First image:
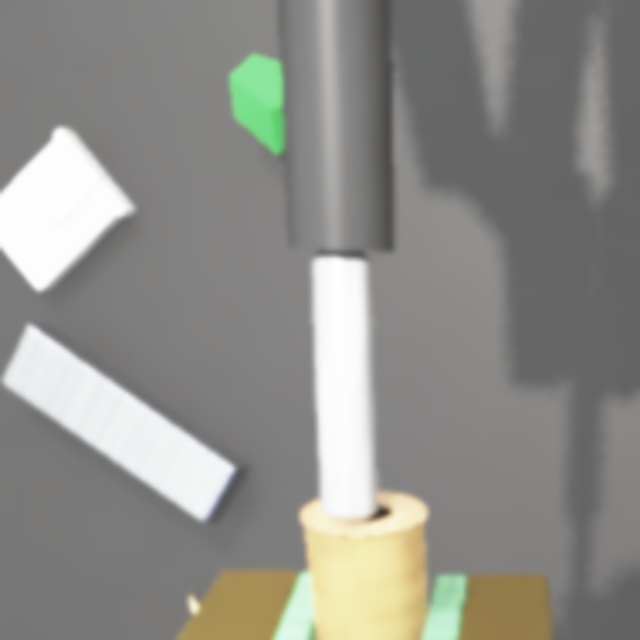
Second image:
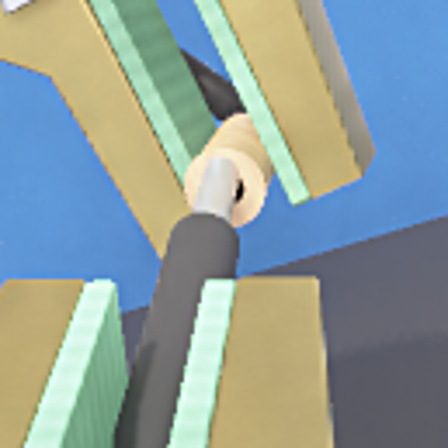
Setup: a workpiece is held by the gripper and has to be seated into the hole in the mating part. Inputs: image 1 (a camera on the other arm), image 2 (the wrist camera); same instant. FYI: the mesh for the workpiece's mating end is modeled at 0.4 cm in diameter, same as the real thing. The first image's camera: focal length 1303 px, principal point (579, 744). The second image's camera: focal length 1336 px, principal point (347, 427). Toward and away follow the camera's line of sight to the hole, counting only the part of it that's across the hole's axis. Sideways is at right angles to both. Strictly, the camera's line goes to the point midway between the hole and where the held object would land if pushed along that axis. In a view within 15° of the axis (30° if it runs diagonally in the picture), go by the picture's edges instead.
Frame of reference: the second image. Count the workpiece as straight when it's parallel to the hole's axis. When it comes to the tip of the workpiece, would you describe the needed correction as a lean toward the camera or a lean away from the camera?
Away

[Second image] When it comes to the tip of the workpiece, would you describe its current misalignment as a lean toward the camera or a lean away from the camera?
Toward

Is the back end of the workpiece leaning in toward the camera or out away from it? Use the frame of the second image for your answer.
away

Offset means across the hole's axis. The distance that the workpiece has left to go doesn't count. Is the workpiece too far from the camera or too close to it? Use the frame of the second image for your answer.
Too close to the camera, by 2 mm.

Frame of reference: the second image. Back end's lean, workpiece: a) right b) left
a

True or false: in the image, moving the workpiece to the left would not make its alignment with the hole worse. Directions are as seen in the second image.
False

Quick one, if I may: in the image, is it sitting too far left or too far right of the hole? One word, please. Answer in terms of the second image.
left

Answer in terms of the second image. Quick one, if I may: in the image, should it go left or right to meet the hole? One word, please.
right
